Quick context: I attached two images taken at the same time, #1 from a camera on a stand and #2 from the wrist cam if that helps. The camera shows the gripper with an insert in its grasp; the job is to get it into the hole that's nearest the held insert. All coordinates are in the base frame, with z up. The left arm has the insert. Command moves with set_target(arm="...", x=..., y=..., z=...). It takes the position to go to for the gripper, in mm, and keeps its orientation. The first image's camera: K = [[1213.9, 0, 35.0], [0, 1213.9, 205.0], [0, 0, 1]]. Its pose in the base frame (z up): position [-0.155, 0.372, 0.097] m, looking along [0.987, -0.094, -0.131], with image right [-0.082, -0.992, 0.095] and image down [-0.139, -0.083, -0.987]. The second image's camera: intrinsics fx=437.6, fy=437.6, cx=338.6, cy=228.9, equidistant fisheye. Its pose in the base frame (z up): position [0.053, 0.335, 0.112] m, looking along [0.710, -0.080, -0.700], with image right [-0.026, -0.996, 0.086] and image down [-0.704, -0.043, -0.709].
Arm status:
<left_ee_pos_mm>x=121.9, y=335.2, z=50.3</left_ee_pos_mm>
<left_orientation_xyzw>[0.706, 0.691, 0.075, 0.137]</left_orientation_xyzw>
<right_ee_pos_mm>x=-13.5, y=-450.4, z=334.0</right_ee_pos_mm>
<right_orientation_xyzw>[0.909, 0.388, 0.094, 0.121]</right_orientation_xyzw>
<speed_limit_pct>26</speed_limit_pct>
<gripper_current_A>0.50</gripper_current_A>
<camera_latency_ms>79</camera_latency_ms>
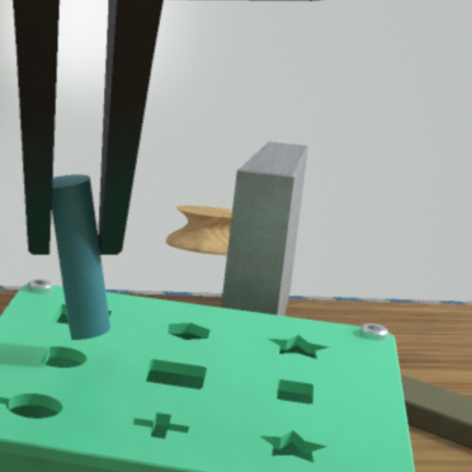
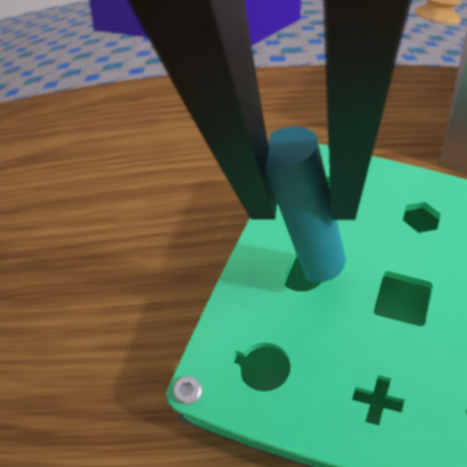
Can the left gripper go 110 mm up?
set_target(arm="left", x=121.9, y=335.2, z=160.3)
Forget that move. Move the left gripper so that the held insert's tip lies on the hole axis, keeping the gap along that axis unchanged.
set_target(arm="left", x=124.0, y=340.3, z=50.4)
